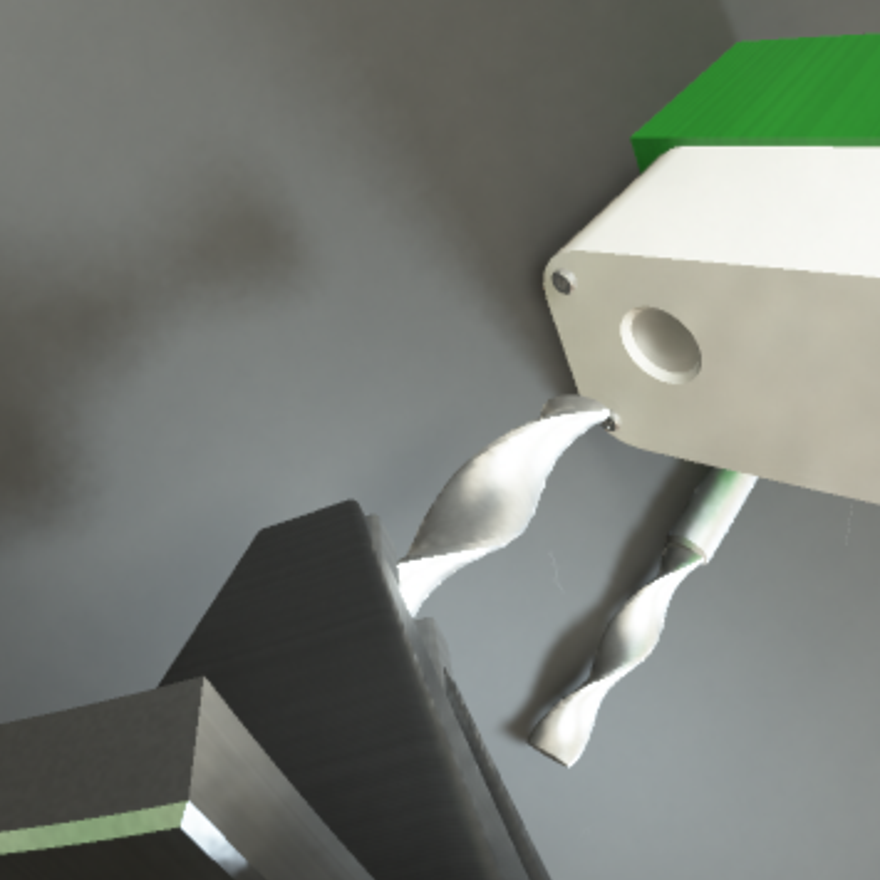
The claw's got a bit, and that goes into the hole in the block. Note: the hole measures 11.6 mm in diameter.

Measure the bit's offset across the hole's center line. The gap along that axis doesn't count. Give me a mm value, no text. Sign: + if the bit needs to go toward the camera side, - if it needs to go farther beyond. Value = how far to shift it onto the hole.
-10.5
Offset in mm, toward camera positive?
10.5 mm
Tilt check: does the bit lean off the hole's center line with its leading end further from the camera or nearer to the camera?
further
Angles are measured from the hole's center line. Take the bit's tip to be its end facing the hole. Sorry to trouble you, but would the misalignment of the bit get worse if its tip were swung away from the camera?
Yes
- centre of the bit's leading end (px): (575, 410)
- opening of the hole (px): (660, 346)
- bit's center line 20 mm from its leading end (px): (479, 512)
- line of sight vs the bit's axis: 50 degrees
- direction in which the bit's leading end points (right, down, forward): [0.66, -0.47, 0.59]
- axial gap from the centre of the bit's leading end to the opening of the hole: 0.0252 m
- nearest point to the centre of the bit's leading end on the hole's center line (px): (561, 457)
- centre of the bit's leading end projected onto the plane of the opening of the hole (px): (677, 296)
